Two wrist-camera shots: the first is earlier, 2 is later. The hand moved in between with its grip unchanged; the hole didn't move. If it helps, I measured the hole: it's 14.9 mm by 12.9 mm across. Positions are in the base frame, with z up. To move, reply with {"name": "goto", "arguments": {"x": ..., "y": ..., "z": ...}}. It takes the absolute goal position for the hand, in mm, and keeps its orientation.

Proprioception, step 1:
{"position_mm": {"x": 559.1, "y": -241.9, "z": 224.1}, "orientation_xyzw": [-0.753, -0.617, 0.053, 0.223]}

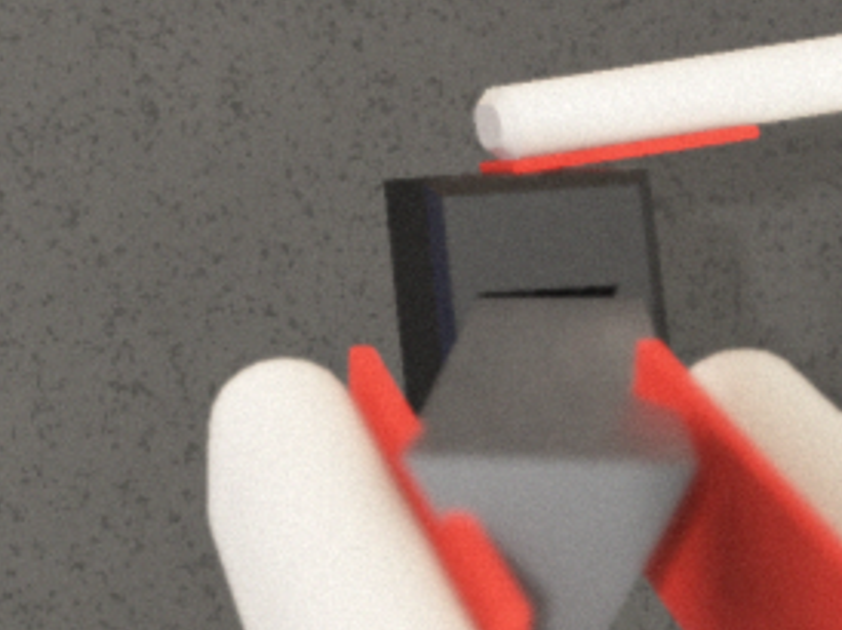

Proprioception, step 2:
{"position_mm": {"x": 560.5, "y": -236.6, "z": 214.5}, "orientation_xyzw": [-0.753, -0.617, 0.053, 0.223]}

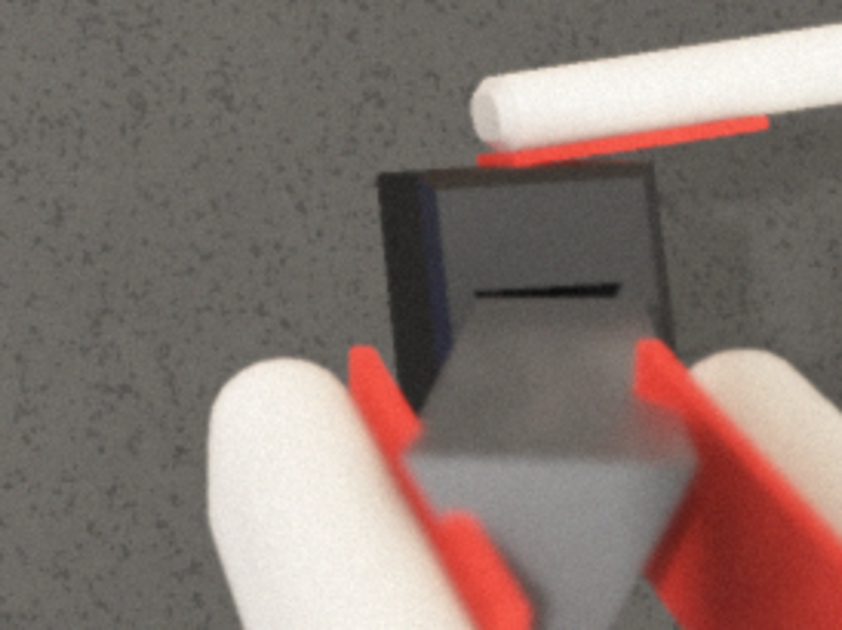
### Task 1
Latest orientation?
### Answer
[-0.753, -0.617, 0.053, 0.223]
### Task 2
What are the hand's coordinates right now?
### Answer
{"x": 560.5, "y": -236.6, "z": 214.5}
